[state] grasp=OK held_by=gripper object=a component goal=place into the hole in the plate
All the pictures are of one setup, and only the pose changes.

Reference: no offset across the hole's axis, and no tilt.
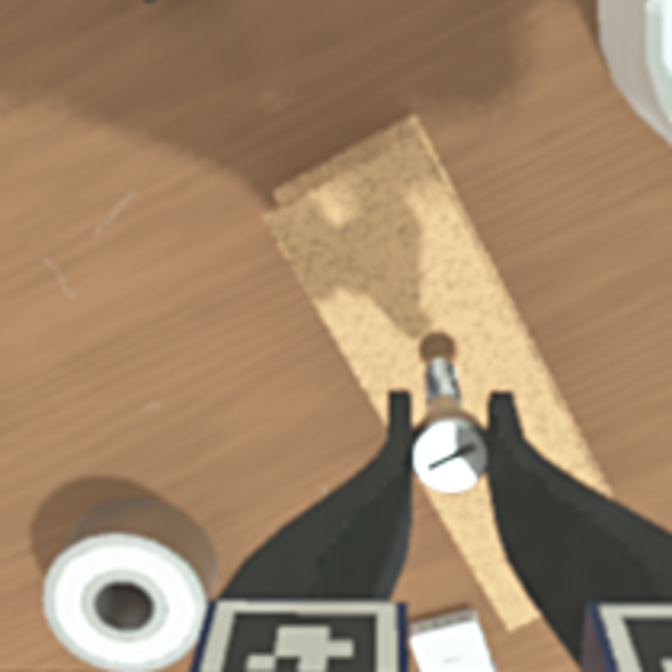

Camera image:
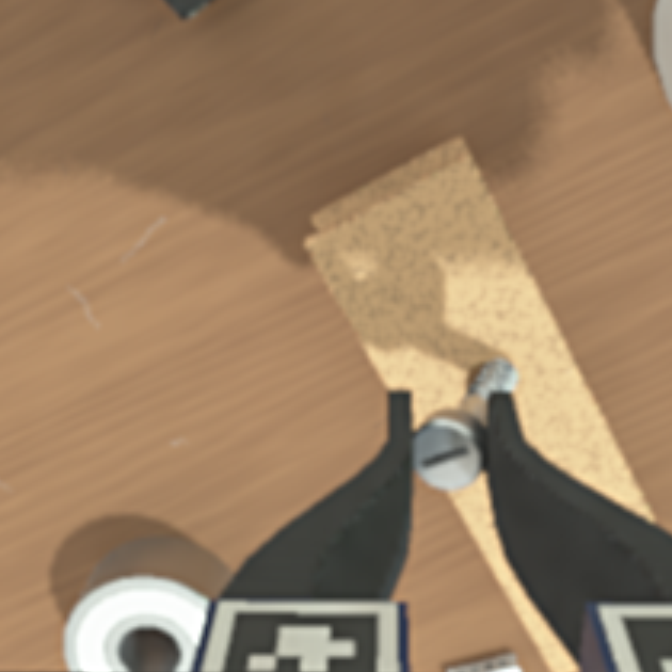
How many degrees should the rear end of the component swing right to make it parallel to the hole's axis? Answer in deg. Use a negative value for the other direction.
+20

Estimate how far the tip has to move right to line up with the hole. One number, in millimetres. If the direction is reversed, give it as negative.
-3

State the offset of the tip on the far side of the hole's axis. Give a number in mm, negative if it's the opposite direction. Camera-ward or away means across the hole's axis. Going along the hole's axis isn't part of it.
-1
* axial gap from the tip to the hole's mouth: 1 mm
